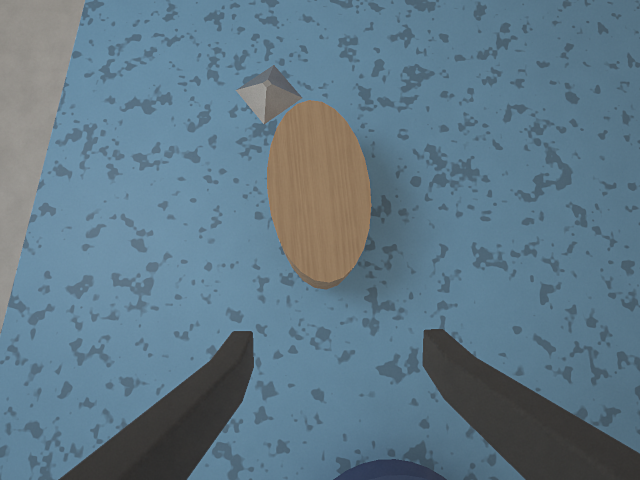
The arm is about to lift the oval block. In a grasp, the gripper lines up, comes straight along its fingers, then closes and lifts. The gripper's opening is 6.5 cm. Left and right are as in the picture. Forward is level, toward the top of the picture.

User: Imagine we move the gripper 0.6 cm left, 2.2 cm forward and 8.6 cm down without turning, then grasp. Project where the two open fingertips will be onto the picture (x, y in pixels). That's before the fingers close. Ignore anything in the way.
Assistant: [265, 304] and [370, 303]

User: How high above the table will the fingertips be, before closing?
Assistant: 1.2 cm

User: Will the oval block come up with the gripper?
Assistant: No.

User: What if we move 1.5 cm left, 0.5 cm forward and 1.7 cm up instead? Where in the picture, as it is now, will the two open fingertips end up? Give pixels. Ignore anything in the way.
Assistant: [202, 339] and [393, 338]

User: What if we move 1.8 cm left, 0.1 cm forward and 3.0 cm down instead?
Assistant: [223, 343] and [364, 342]

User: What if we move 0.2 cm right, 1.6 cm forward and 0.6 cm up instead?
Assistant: [258, 306] and [430, 305]

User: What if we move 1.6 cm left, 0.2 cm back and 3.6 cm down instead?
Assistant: [231, 348] and [369, 347]
